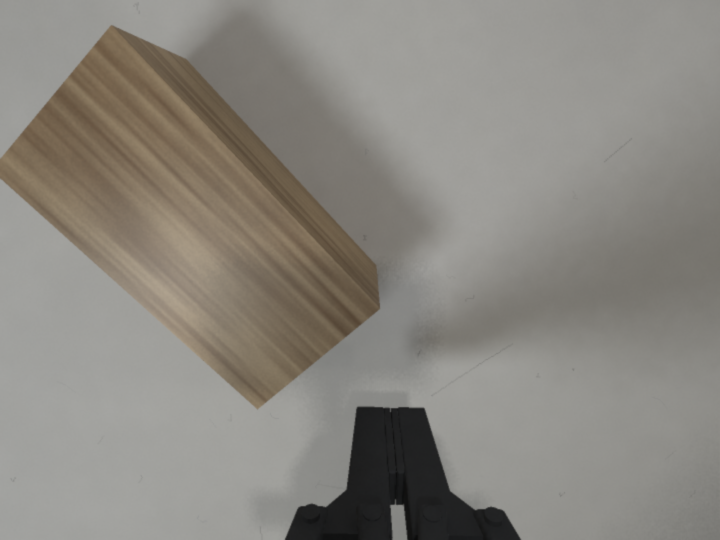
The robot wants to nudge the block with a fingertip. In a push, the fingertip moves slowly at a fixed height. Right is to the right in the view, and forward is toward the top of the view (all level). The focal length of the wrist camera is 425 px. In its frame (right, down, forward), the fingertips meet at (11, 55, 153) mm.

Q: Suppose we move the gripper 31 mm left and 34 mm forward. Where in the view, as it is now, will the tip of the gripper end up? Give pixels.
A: (300, 335)

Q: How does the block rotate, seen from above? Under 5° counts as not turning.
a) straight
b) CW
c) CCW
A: a
